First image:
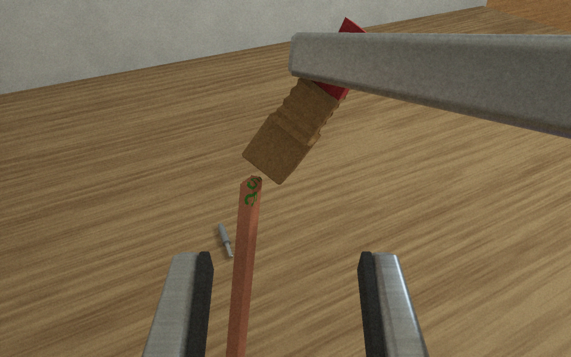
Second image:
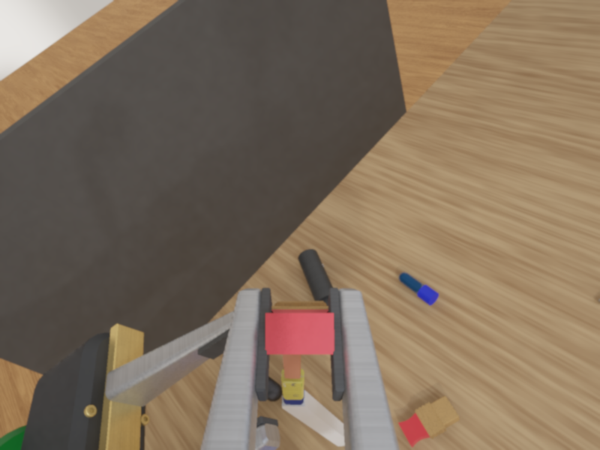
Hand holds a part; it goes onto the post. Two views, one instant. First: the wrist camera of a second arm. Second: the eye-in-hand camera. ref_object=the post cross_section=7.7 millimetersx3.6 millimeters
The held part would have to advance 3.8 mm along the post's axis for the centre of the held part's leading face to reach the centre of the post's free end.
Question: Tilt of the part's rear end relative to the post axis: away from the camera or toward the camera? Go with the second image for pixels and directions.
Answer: Toward

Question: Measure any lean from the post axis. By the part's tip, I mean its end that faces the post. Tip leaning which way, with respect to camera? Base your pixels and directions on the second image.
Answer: Away from the camera.

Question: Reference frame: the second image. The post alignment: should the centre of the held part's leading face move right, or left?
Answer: Left

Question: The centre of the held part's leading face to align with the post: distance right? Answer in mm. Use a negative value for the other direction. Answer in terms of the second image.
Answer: -3.8

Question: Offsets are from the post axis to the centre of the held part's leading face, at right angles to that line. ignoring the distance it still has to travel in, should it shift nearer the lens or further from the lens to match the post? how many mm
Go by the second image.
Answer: further from the lens, 3.2 mm

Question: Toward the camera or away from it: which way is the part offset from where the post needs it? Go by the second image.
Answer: Toward

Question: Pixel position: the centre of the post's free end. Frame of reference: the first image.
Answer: (251, 178)

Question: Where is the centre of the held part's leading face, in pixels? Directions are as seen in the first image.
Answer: (268, 163)

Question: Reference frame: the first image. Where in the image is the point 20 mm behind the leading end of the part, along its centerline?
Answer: (313, 102)

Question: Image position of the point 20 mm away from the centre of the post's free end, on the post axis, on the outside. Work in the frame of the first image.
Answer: (259, 101)

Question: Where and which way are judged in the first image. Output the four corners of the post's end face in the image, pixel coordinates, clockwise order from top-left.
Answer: (242, 181), (251, 174), (260, 176), (252, 182)

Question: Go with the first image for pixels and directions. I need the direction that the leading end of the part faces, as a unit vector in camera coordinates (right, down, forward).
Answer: [-0.57, 0.74, 0.35]

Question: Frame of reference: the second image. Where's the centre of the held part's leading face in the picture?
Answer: (300, 319)

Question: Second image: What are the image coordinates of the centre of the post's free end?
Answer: (290, 315)

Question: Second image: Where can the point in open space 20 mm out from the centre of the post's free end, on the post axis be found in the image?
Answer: (288, 288)

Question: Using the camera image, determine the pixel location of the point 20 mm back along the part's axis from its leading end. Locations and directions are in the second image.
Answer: (300, 325)

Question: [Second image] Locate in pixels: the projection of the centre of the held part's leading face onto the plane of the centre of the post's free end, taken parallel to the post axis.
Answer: (300, 323)

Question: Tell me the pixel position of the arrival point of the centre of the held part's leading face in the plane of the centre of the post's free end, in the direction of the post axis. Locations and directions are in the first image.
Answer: (267, 177)

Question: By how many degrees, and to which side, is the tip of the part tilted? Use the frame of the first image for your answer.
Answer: 29° to the left
